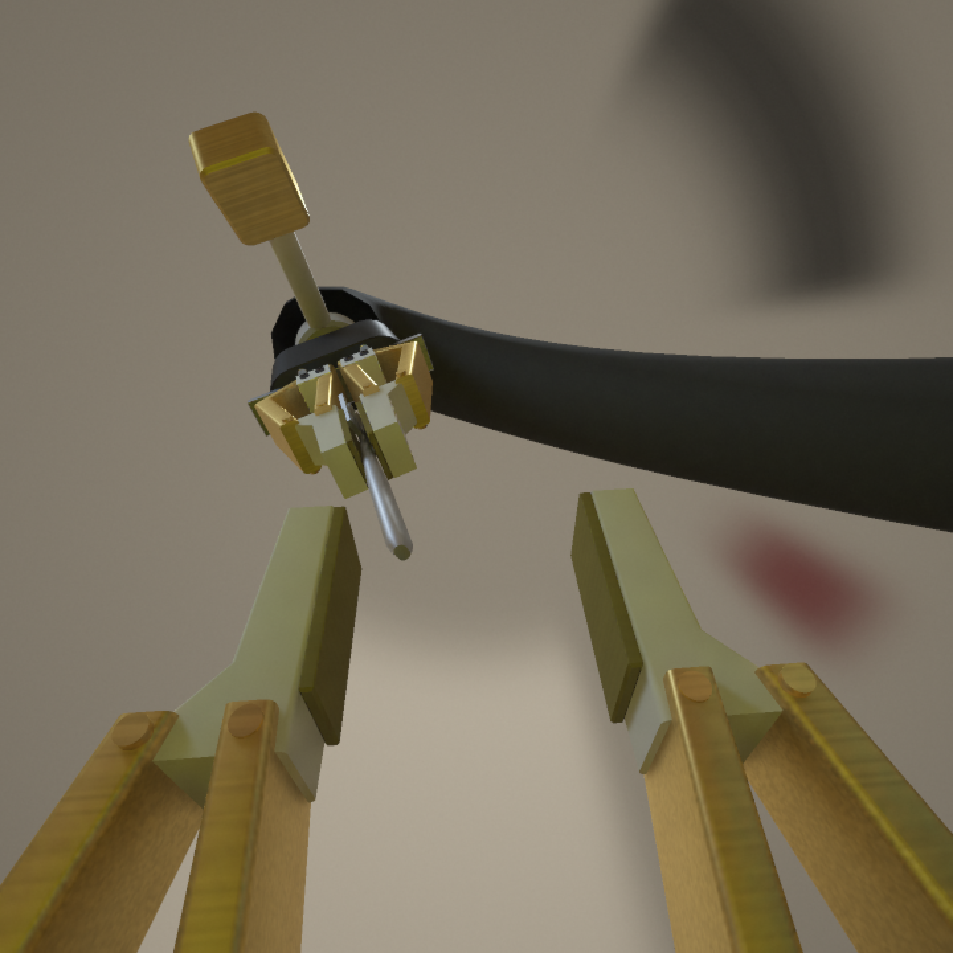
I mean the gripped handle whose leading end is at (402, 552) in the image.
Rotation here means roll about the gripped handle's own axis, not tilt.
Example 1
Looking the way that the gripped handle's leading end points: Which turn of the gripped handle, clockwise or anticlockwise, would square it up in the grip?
anticlockwise
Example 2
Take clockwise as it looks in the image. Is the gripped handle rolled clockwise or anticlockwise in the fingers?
anticlockwise
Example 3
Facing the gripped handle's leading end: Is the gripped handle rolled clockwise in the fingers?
no
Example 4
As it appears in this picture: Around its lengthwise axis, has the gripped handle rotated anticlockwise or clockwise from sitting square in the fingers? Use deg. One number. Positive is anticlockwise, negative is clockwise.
14
